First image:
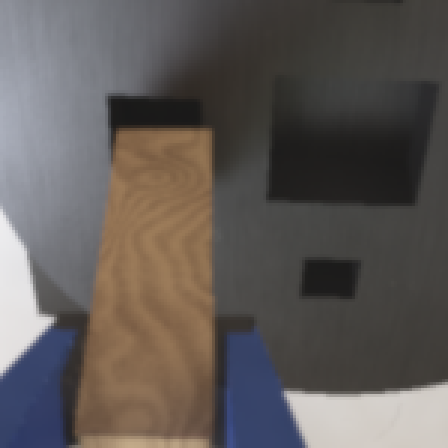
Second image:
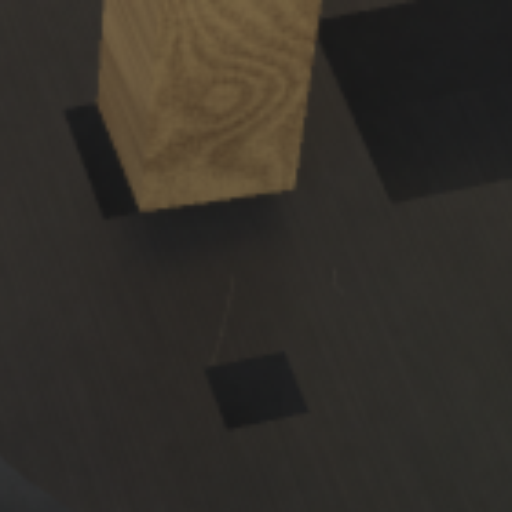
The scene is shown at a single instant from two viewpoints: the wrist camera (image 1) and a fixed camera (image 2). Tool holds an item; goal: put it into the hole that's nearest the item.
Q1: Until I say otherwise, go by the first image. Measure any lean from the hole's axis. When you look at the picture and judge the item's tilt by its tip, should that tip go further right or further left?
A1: The tip should go further right.
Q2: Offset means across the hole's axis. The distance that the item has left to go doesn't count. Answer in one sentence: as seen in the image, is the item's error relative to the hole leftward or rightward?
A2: Its error is rightward.
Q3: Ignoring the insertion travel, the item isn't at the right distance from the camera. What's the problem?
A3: It's too far from the camera.
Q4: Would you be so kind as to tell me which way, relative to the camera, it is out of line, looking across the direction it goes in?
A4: Away from the camera
